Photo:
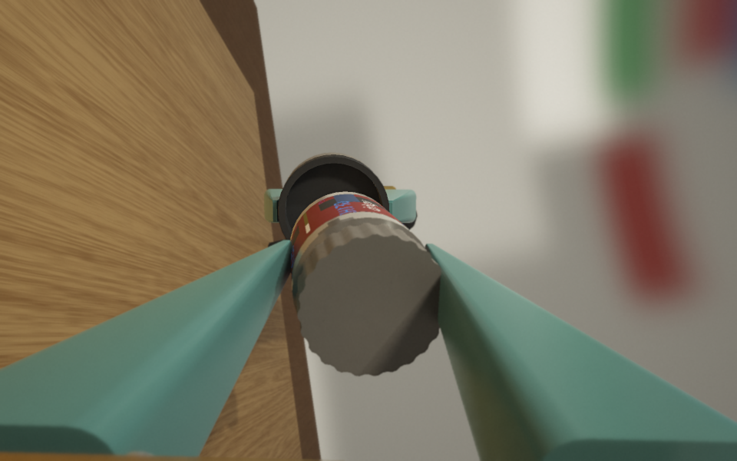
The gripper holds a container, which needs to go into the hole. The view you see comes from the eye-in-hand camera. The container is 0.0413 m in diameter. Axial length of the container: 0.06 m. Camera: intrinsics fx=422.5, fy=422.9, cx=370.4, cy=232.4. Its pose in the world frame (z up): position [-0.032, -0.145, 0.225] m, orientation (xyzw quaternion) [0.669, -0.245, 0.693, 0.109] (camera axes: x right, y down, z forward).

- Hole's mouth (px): (334,212)
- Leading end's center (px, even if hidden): (344,243)
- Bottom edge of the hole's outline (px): (335,259)
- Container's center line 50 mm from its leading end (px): (368,293)
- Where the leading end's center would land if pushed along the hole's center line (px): (338,214)
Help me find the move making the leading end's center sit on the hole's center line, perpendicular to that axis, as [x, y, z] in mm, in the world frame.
[0.2, 1.4, -1.6]
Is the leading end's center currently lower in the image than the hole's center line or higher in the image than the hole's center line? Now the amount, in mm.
Lower, 1.1 mm
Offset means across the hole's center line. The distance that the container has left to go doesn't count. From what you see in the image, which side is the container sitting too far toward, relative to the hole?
The right
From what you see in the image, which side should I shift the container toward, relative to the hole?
The left
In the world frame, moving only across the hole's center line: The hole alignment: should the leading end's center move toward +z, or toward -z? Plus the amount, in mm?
-z, 1.6 mm
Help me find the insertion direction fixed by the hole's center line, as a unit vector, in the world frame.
[0.97, -0.22, -0.08]
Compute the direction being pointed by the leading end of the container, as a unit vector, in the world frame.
[0.97, -0.21, -0.16]
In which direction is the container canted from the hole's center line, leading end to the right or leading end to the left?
Left
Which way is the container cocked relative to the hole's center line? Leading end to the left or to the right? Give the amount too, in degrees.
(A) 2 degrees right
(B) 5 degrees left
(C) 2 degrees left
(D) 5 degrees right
B
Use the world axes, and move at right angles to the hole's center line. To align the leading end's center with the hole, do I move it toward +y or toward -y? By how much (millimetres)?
+y, 1.4 mm
